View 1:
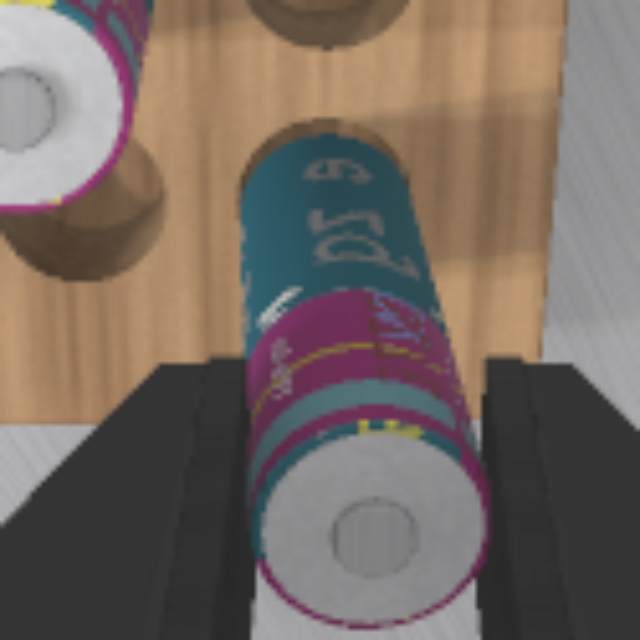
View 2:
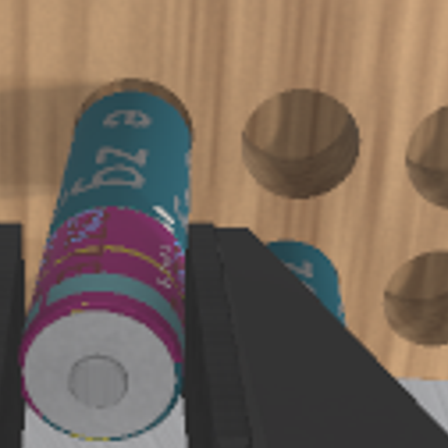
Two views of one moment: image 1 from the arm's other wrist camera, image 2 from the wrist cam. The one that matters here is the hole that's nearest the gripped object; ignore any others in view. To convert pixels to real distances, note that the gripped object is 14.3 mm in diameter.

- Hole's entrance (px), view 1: (324, 200)
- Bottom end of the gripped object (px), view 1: (325, 213)
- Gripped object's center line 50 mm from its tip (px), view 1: (373, 532)
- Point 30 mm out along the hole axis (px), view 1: (344, 356)
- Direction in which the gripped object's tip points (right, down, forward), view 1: [-0.07, -0.51, 0.86]
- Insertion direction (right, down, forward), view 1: [-0.07, -0.51, 0.86]
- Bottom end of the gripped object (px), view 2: (132, 144)
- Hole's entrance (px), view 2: (133, 134)
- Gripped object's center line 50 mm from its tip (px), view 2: (99, 377)
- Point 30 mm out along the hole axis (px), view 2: (119, 248)
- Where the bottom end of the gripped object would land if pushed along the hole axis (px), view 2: (133, 135)
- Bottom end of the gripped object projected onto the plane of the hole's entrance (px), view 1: (324, 199)

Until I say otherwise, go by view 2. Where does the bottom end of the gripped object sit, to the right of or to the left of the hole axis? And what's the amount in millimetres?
0 mm

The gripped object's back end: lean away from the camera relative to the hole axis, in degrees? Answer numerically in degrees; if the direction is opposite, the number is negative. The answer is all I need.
0
